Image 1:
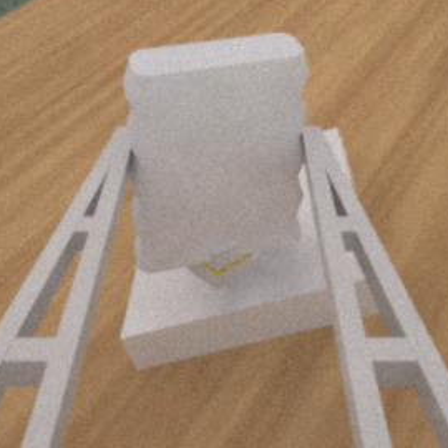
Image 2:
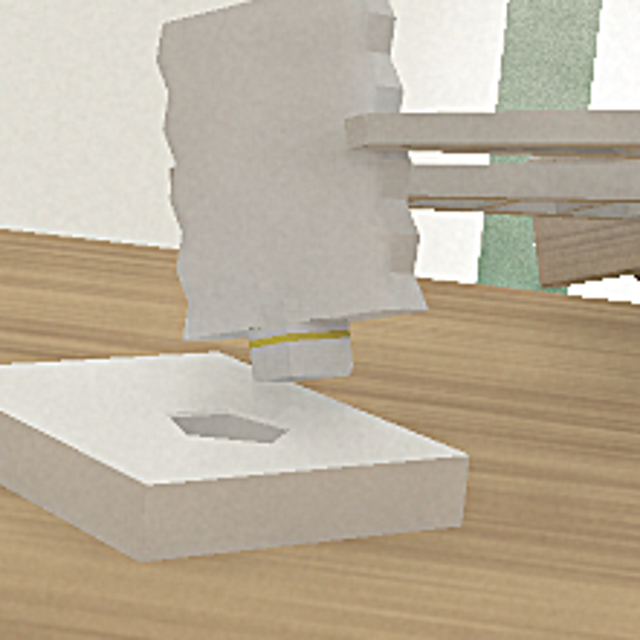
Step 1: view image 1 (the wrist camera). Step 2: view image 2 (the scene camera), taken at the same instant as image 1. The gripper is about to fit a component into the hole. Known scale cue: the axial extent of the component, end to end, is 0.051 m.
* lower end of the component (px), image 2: (308, 377)
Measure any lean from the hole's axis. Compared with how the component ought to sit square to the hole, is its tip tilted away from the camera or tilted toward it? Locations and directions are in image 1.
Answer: Away from the camera
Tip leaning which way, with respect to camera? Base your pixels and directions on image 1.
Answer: Away from the camera.
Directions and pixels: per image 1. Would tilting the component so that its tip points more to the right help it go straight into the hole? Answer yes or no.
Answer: yes
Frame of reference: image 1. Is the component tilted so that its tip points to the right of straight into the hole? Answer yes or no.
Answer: no
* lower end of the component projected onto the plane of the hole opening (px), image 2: (304, 411)
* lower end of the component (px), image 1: (219, 262)
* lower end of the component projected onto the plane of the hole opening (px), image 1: (226, 278)
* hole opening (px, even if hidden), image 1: (216, 229)
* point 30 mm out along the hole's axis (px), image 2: (252, 197)
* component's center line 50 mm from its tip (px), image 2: (270, 11)
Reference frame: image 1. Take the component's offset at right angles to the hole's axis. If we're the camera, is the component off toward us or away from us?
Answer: toward us
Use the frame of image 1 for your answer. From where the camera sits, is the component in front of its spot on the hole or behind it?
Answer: in front
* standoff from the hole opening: 4.6 mm
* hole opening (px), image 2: (229, 425)
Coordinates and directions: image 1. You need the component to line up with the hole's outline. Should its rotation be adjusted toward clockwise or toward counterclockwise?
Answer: It should be adjusted toward clockwise.
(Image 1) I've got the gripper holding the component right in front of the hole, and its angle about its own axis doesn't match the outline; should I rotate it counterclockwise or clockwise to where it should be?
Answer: Rotate it 17° clockwise.
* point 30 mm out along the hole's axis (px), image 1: (171, 130)
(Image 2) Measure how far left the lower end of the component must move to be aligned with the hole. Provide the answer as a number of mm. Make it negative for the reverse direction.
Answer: +9.6
